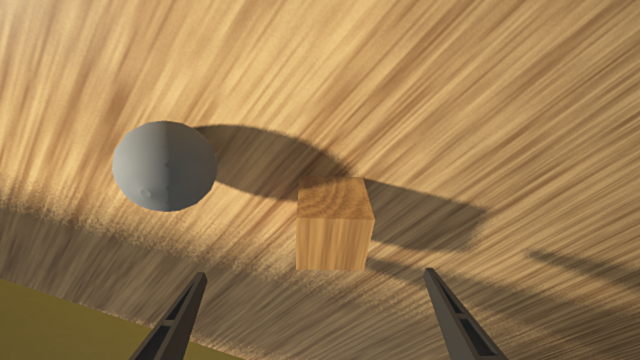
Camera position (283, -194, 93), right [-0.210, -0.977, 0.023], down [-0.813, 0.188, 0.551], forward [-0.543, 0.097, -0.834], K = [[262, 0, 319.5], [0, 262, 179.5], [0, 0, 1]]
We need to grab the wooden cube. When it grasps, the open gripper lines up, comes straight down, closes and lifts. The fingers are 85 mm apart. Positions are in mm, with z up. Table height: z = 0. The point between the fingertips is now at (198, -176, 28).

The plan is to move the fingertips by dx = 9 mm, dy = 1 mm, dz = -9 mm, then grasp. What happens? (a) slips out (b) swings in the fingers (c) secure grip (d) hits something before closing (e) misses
c

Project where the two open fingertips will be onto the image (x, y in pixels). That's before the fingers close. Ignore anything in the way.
(201, 243) and (413, 239)

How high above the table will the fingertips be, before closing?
19 mm
